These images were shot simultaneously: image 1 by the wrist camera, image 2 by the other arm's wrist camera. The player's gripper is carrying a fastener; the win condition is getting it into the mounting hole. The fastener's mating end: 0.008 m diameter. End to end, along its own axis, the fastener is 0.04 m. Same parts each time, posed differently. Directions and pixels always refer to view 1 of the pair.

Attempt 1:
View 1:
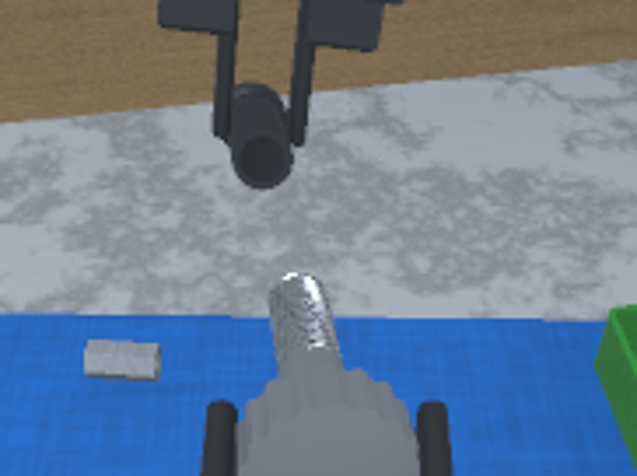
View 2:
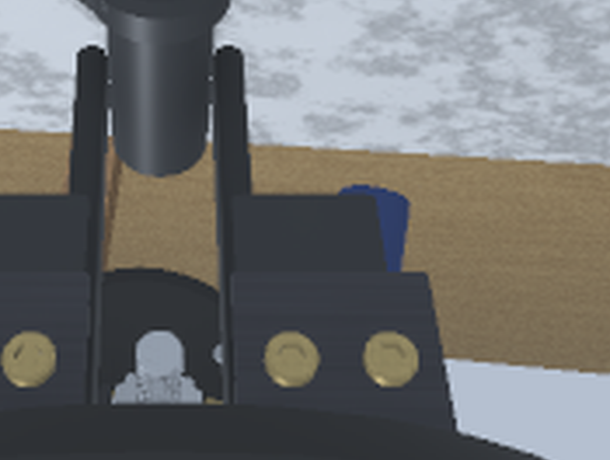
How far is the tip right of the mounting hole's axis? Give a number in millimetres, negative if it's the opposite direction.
-0.1
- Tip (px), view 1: (297, 298)
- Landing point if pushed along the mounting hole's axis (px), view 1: (262, 159)

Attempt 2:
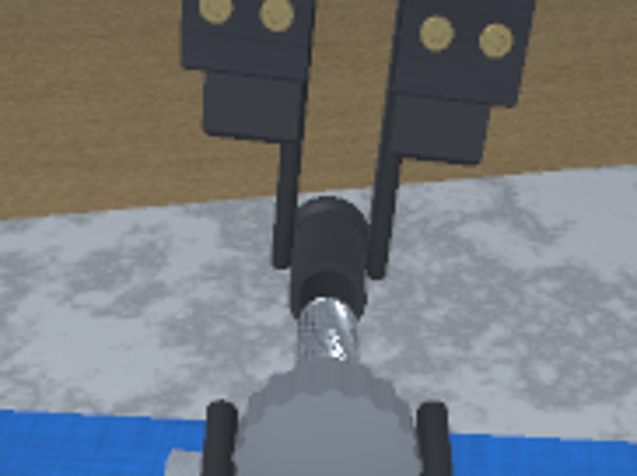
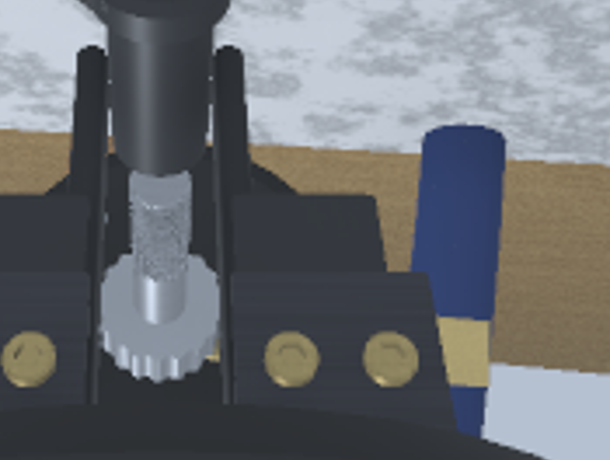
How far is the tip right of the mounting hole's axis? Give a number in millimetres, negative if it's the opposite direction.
0.0
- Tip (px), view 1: (327, 324)
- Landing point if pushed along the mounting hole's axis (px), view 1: (327, 299)

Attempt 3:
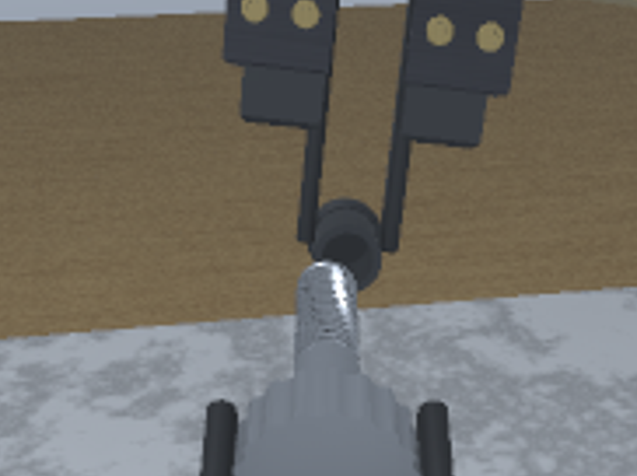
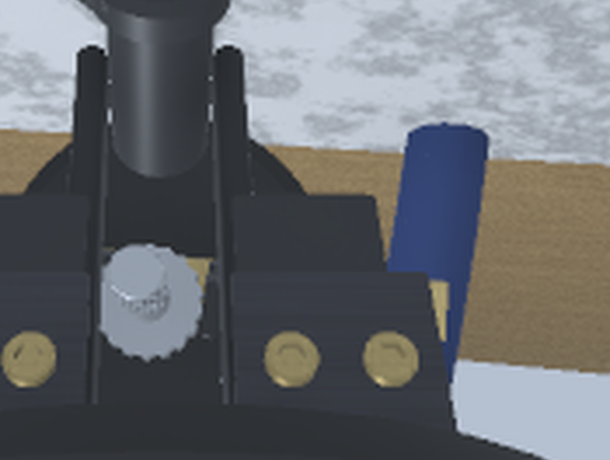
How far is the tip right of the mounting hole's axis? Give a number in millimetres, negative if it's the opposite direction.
-3.3
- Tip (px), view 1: (326, 286)
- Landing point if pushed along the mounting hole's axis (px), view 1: (326, 251)

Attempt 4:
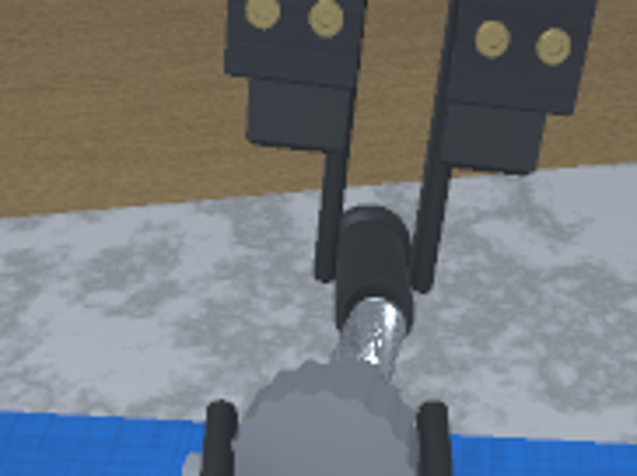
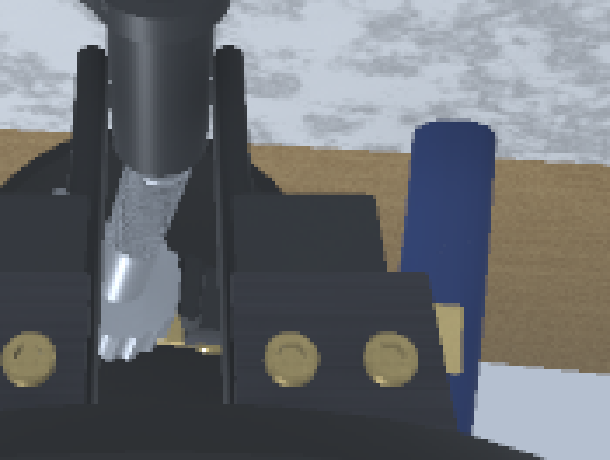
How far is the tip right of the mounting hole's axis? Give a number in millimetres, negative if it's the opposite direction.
0.2
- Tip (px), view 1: (377, 324)
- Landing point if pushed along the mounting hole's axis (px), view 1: (375, 313)
